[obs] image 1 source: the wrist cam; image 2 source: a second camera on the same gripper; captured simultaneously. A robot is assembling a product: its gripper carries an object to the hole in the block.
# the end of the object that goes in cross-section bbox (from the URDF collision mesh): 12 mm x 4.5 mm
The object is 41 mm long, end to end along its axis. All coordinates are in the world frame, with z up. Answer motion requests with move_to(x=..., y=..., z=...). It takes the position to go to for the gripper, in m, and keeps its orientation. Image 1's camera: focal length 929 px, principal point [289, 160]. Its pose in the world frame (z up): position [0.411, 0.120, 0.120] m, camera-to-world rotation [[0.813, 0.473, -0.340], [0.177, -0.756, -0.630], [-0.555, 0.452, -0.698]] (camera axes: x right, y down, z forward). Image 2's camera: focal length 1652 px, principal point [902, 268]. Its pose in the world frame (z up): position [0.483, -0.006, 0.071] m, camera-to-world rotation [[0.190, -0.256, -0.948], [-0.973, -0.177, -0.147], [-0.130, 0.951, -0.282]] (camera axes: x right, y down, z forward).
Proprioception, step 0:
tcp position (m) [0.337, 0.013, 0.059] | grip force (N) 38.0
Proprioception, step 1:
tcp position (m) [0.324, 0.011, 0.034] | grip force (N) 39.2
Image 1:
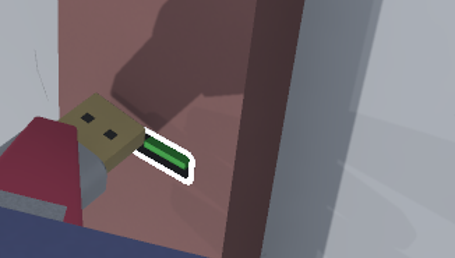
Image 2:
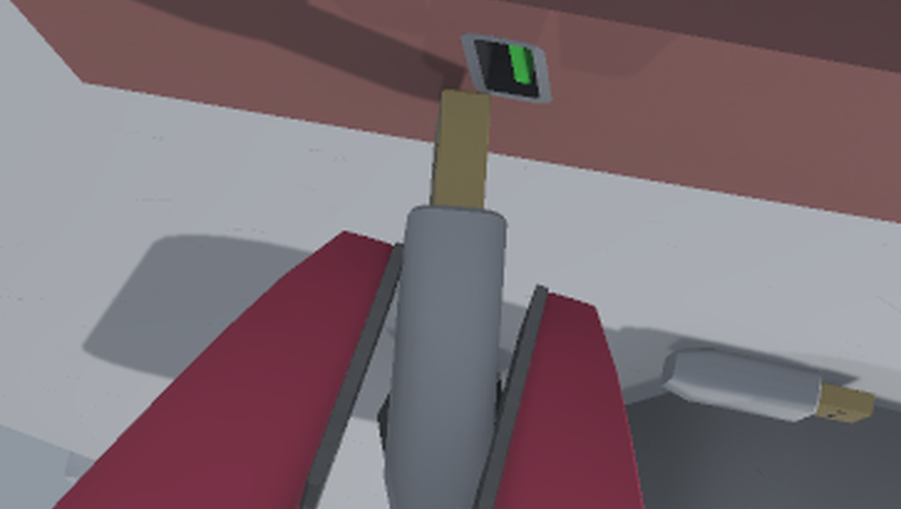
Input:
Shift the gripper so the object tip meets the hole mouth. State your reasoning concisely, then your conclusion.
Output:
Now at [0.324, 0.011, 0.034]
Move by [0.009, -0.004, -0.002]
x: 0.324 + 0.009 = 0.333
y: 0.011 - 0.004 = 0.007
z: 0.034 - 0.002 = 0.032
=> move_to(x=0.333, y=0.007, z=0.032)
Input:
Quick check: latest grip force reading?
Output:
39.2 N
